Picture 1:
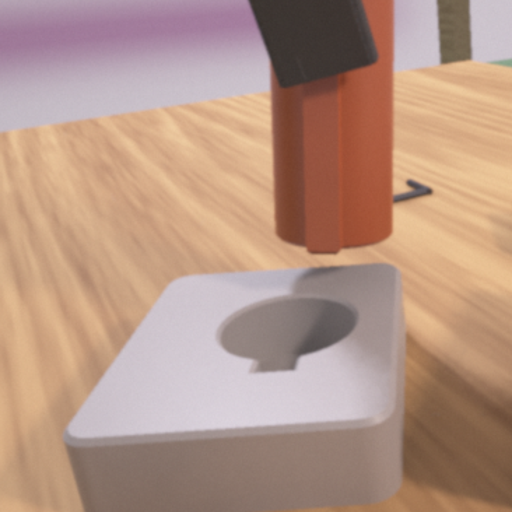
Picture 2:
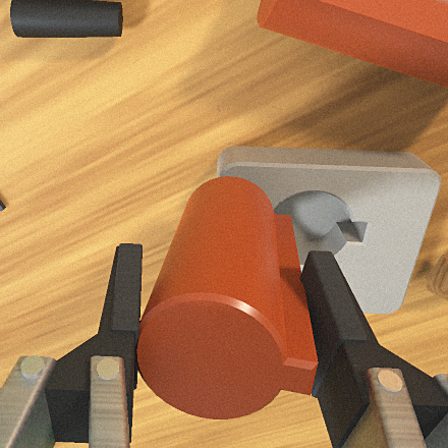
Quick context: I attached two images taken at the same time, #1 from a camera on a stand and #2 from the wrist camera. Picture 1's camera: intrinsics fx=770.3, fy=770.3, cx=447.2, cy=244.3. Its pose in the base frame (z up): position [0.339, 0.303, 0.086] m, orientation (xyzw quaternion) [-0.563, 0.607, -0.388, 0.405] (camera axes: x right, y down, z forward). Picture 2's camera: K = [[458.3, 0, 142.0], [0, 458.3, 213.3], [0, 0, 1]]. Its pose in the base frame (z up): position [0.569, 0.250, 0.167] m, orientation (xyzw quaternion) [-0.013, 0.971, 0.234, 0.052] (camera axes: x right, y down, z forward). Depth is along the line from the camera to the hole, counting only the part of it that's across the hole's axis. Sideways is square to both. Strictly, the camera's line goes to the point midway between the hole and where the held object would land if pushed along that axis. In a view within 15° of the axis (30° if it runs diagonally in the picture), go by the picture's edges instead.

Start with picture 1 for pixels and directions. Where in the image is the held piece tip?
(334,235)
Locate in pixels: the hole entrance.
(288,323)
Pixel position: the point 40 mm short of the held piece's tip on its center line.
(332,97)
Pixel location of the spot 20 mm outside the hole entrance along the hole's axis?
(277,252)
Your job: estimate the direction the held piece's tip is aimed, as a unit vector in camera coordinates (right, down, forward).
[-0.03, 0.97, 0.25]
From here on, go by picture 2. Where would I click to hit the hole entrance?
(308,230)
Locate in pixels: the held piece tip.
(228,217)
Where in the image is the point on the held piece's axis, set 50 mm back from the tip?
(219,281)
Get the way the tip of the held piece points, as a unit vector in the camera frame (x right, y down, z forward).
[0.22, -0.36, 0.90]
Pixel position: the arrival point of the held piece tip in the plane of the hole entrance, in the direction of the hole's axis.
(227,205)
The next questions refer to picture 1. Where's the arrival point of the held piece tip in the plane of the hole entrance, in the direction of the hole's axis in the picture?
(338,268)
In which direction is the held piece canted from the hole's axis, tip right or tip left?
Left
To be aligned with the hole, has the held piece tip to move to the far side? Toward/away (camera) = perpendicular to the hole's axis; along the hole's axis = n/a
No
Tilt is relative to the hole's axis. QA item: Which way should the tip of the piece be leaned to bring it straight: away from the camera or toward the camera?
The tip should be leaned 6° away from the camera.
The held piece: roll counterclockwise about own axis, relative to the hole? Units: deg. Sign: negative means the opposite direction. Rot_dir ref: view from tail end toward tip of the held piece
-2
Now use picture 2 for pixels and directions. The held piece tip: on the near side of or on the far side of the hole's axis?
Near side
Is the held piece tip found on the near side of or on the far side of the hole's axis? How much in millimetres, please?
Near side, 21.5 mm
